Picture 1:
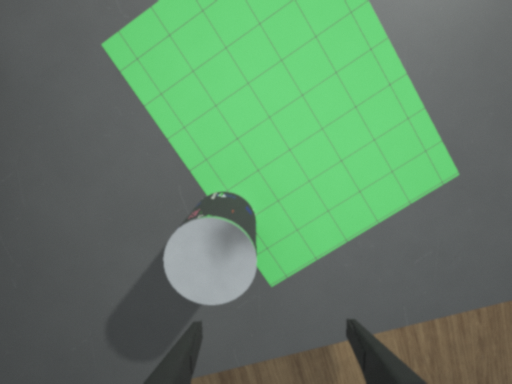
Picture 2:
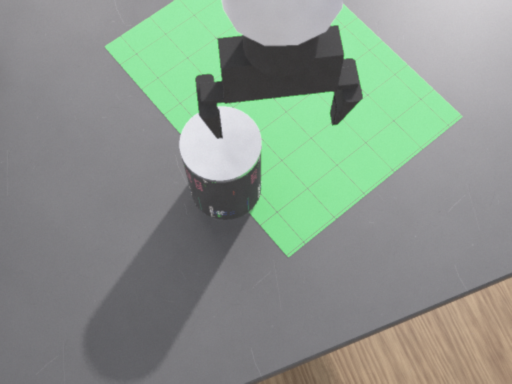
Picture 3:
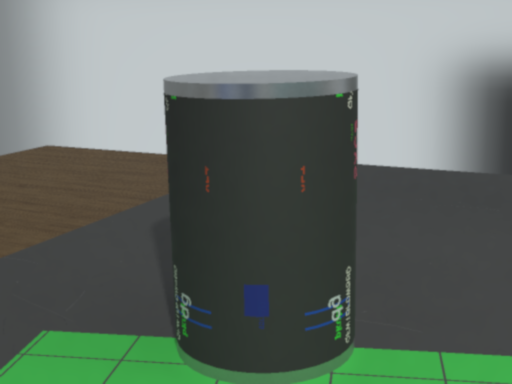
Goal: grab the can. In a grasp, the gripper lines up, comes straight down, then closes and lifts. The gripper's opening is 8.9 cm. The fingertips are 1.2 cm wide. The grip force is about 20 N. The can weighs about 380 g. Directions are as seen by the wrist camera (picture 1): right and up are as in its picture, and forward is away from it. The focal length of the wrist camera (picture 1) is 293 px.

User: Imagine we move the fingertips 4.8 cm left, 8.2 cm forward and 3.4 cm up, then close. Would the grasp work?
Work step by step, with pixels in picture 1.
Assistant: Open fingertips: (165, 248) and (264, 246)
Their height above the table: 7.9 cm
Way in: clear.
The fingers overlap it by 3.1 cm from their tips.
Width at the pads: 7.3 cm
Once gripped, the pads press on it head-on.
Weight: about 380 g
Center of mass: (218, 238), 0.2 cm horizontally from the middle of where it's gripped
The pads can hold that.
Answer: Yes.
